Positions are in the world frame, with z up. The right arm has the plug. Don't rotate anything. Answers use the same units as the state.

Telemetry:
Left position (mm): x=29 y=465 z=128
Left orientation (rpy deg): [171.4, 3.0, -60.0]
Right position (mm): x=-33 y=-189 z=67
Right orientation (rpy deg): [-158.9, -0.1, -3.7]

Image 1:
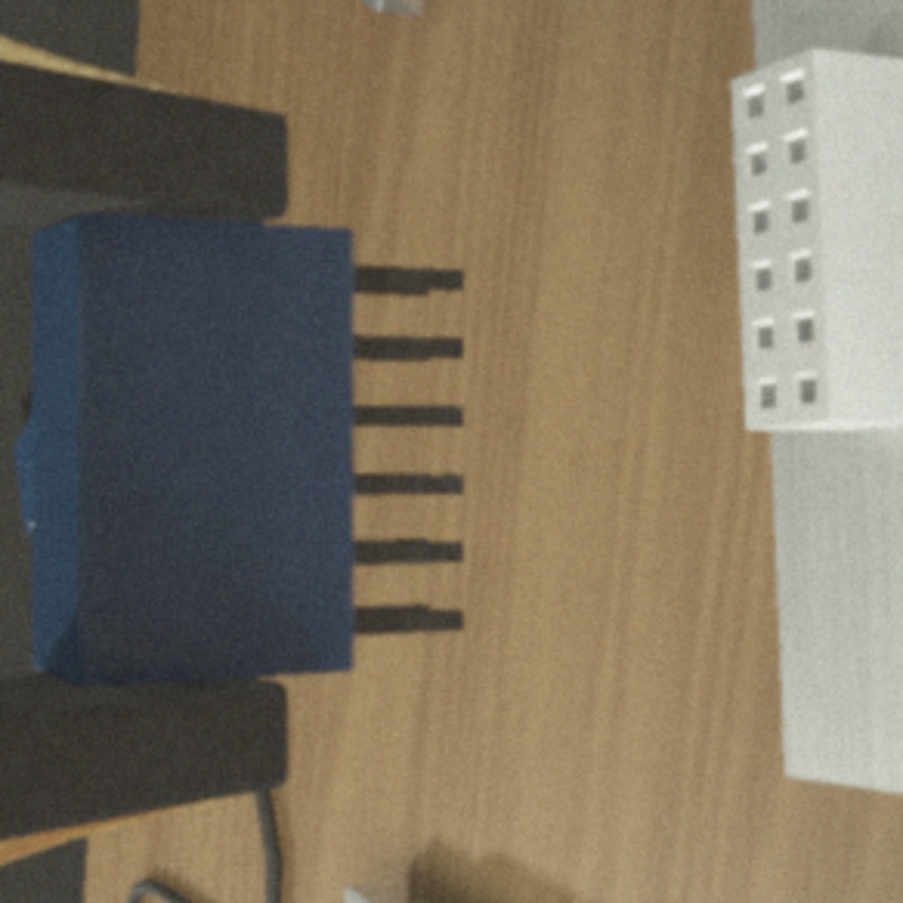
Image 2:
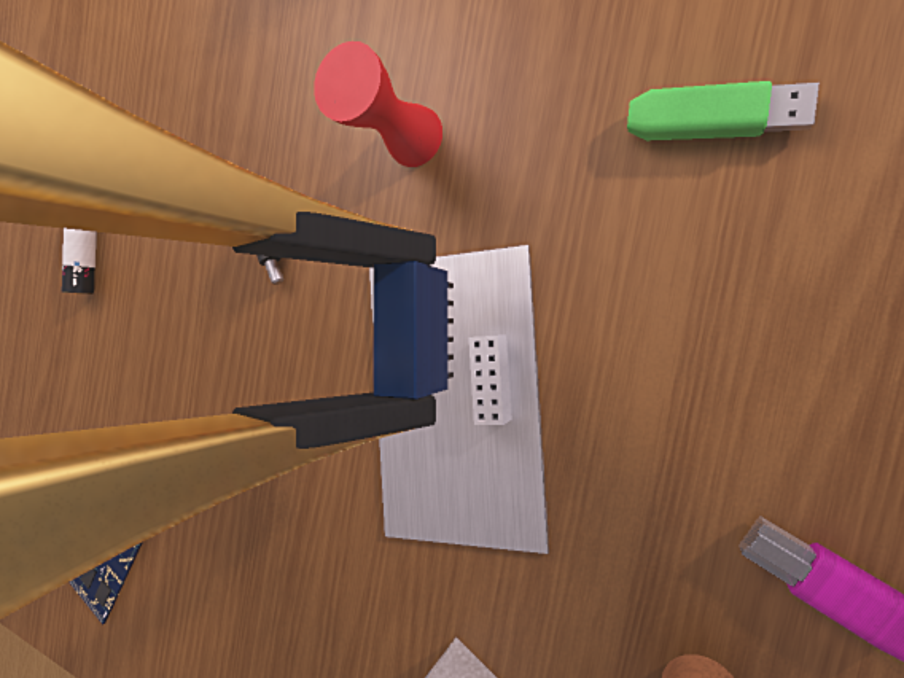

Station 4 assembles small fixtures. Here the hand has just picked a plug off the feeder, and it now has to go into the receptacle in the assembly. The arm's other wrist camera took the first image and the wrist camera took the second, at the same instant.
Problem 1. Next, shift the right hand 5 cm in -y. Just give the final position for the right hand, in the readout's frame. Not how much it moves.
x=-33 y=-239 z=67
